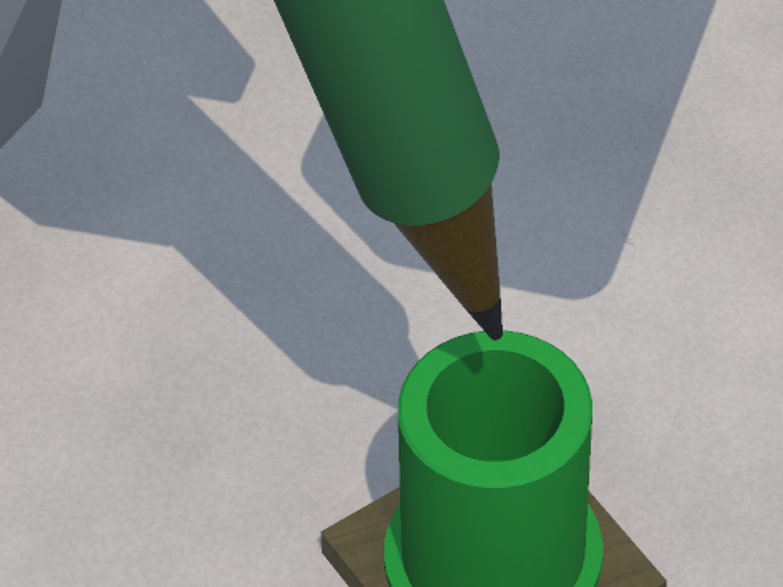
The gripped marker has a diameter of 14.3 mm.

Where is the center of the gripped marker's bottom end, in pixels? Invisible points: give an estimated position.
(496, 334)

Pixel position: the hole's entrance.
(495, 405)

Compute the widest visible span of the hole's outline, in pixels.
138

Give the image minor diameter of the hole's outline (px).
111

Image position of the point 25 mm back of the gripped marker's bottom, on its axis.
(437, 190)

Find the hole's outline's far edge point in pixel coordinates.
(496, 350)

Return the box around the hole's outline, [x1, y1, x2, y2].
[426, 350, 564, 461]

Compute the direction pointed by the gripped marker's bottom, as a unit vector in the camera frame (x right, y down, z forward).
[0.15, 0.62, 0.77]

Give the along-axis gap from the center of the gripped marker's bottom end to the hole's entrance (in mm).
12

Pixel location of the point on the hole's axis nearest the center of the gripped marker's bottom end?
(496, 334)

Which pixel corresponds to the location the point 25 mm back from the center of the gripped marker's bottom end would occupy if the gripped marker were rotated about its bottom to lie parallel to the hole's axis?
(498, 180)

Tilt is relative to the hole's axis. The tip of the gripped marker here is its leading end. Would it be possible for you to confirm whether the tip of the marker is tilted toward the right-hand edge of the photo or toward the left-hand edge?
It is tilted toward the right-hand edge.

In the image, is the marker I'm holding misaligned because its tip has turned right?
Yes

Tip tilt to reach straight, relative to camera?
2° toward the camera.

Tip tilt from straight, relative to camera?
2° away from the camera.

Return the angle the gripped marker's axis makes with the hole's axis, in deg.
14
